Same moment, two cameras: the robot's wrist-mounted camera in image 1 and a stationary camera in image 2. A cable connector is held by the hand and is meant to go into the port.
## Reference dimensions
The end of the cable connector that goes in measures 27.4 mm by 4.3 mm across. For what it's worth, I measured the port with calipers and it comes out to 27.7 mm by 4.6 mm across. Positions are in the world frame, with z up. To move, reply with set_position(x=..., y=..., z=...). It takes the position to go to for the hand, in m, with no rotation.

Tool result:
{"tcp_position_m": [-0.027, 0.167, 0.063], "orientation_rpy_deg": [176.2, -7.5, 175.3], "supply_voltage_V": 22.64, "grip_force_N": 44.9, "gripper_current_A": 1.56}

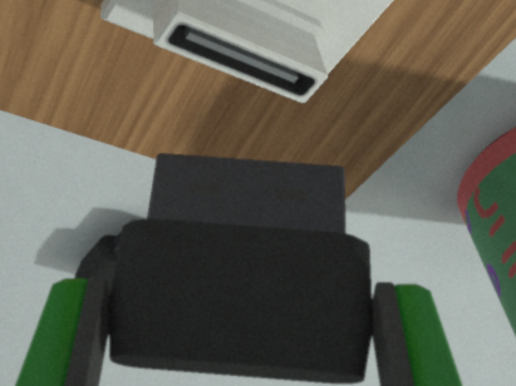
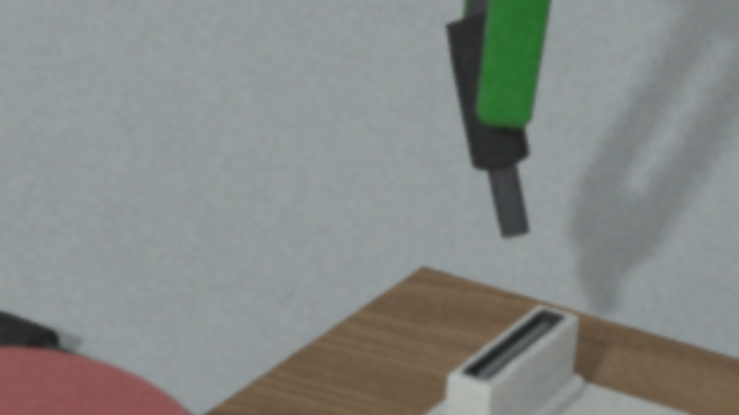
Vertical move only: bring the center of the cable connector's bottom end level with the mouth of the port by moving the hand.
set_position(x=-0.027, y=0.167, z=0.042)

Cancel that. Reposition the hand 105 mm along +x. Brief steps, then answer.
Now at [-0.027, 0.167, 0.063]
Move by [0.105, 0.000, 0.000]
x: -0.027 + 0.105 = 0.078
y: 0.167 + 0.000 = 0.167
z: 0.063 + 0.000 = 0.063
So: set_position(x=0.078, y=0.167, z=0.063)

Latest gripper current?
1.56 A
